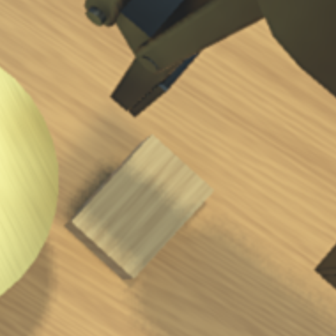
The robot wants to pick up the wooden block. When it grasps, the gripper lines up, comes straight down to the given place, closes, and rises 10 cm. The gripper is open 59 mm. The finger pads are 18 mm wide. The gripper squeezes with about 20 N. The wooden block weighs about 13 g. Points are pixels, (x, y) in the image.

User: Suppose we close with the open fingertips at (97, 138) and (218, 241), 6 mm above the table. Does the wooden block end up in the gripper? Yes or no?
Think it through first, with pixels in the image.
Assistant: Way in: clear.
The fingers overlap it by 10 mm from their tips.
Width at the pads: 30 mm
Once gripped, the pads press on it head-on.
Weight: about 13 g
Center of mass: (137, 208), 11 mm horizontally from the middle of where it's gripped
The pads can hold that.
Answer: Yes
